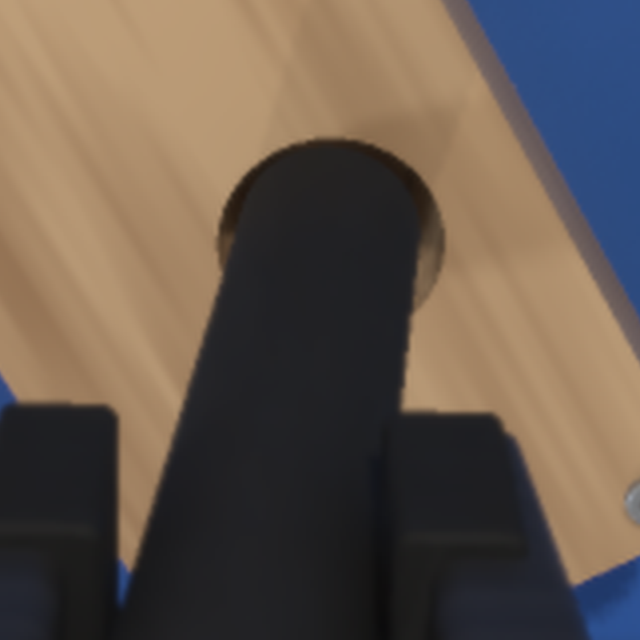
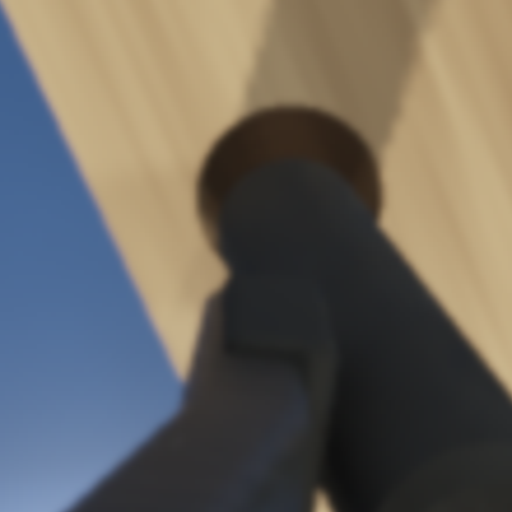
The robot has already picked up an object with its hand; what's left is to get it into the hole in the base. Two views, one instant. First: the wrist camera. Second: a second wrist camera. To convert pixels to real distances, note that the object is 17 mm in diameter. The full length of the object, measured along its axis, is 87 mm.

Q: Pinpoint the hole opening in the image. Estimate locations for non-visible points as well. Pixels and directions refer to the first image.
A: [330, 244]
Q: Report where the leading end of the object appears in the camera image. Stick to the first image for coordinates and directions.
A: [331, 223]
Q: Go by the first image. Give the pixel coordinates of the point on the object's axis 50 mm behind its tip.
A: [276, 492]
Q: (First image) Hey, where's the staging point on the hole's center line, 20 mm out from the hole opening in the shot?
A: [336, 338]
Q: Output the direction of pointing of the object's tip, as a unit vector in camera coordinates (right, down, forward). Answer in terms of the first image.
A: [0.13, -0.33, 0.94]
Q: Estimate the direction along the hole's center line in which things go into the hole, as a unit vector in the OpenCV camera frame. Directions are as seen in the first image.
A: [0.02, -0.33, 0.94]
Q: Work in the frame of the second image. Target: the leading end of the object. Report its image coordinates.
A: [287, 226]
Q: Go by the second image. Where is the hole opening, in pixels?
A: [289, 197]
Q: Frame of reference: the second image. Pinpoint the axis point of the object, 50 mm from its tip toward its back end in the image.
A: [377, 377]
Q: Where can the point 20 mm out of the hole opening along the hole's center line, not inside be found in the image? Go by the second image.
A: [299, 243]
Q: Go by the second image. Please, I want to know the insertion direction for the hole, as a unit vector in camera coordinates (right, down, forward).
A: [-0.03, -0.27, 0.96]
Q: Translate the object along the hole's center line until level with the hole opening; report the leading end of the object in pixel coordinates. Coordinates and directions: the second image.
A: [287, 222]
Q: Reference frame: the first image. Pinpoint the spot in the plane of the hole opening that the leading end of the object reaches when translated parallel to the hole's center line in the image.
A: [331, 215]
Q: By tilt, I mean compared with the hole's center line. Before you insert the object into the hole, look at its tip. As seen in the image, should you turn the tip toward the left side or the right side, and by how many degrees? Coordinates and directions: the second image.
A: The right side, 6 degrees
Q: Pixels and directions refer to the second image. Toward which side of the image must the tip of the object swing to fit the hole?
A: Right
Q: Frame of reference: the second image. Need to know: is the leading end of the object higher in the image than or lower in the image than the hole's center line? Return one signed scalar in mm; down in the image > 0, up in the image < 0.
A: +3.0
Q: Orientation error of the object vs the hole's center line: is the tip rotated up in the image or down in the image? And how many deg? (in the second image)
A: up, 1 degree
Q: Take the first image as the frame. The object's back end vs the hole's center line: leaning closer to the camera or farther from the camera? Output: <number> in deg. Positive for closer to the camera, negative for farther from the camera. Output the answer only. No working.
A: +1
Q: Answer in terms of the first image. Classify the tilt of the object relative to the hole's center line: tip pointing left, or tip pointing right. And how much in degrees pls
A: right, 6 degrees
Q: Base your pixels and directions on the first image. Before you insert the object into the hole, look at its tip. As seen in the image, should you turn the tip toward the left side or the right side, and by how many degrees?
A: The left side, 6 degrees
